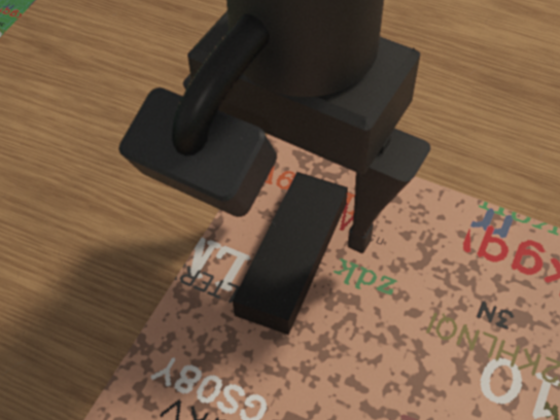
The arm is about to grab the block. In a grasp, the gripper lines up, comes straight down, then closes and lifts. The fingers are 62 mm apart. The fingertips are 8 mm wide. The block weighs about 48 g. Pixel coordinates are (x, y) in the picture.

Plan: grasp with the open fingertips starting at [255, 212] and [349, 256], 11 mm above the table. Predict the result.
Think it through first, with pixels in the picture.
Way in: clear.
The fingers overlap it by 7 mm from their tips.
Width at the pads: 33 mm
Once gripped, the pads press on it about 5° from head-on.
Weight: about 48 g
Center of mass: [293, 249], 10 mm horizontally from the middle of where it's gripped
The pads can hold that.
Answer: It's held firmly, and lifts cleanly.
